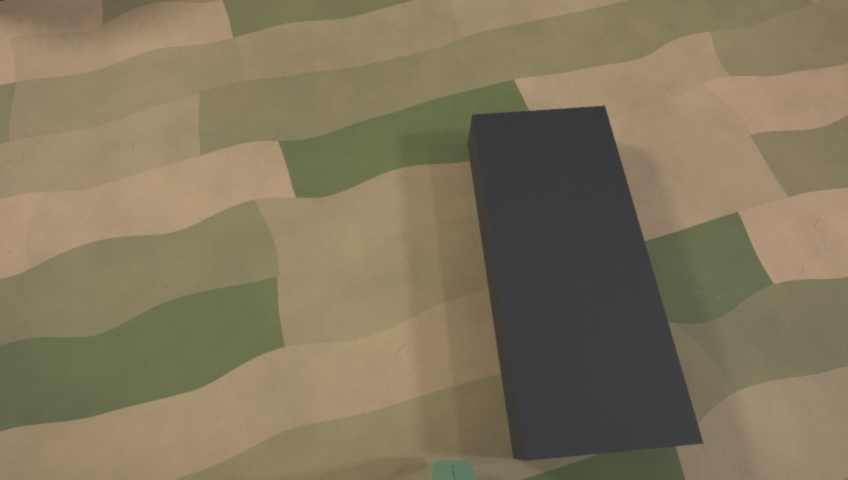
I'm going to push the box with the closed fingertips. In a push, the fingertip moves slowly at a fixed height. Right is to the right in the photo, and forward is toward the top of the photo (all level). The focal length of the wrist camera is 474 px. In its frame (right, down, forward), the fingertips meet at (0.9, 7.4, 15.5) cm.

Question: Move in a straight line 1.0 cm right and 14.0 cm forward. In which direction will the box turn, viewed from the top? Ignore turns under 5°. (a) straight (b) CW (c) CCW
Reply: a
